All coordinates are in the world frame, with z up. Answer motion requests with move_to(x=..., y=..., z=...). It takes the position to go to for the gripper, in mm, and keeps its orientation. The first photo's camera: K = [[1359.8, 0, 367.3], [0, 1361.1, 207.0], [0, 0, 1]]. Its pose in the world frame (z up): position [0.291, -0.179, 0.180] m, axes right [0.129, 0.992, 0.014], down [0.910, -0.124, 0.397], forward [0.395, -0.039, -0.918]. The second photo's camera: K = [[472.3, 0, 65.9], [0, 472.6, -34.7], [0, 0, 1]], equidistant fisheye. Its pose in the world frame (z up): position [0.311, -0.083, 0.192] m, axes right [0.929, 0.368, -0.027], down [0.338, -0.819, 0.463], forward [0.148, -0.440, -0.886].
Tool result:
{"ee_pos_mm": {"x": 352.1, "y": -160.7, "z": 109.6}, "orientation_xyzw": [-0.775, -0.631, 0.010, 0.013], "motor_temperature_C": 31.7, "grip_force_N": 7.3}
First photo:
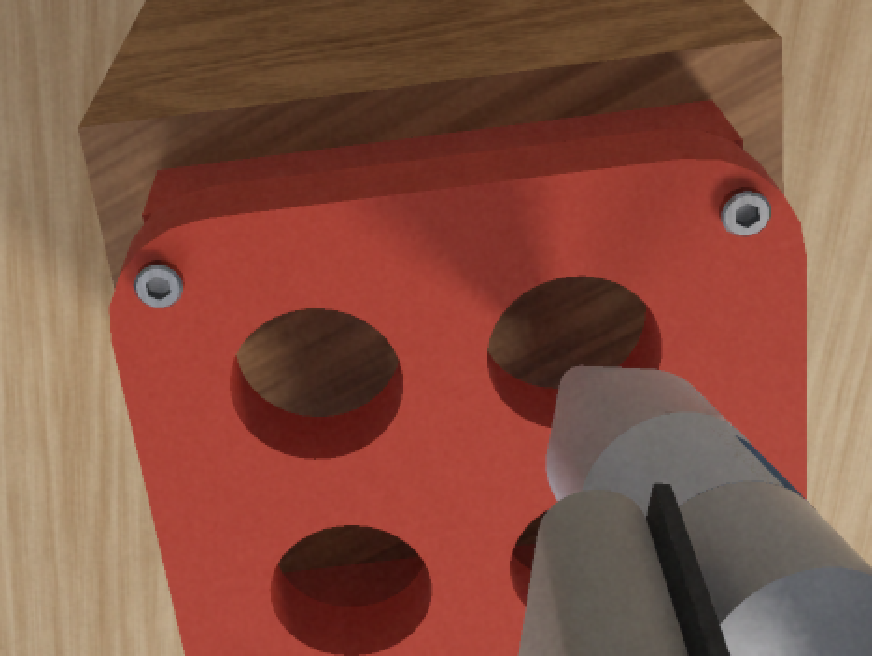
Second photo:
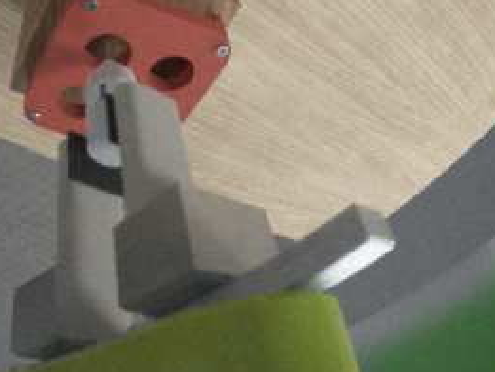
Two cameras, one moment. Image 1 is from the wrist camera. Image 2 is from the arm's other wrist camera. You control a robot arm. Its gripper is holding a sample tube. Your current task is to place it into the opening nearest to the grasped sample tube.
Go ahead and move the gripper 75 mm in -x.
move_to(x=277.1, y=-160.7, z=109.6)
